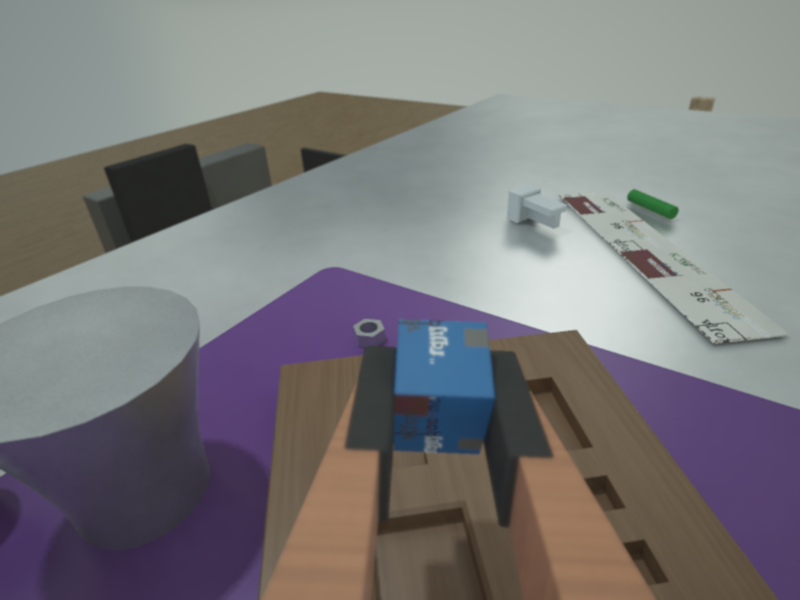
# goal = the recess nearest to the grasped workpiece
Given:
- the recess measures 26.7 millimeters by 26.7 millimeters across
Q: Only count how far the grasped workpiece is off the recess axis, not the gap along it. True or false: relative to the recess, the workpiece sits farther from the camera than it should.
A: True
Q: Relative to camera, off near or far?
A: Far
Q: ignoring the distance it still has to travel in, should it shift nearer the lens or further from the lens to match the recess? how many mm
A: nearer the lens, 10.5 mm
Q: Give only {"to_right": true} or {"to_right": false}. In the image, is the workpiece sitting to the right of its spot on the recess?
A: {"to_right": true}
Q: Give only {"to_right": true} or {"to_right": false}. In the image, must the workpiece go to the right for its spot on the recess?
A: {"to_right": false}
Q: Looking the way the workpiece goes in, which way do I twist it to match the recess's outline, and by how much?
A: Counterclockwise, 10.4°
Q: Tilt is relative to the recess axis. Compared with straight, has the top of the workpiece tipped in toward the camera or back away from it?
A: It has tipped 13.6 degrees in toward the camera.
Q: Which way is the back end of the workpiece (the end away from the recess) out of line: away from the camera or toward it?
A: Toward it
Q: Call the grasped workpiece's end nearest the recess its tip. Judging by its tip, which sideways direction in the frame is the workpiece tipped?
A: Left
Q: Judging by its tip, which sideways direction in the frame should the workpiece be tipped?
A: Right
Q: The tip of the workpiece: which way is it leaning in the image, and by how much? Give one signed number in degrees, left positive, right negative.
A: 3.5°
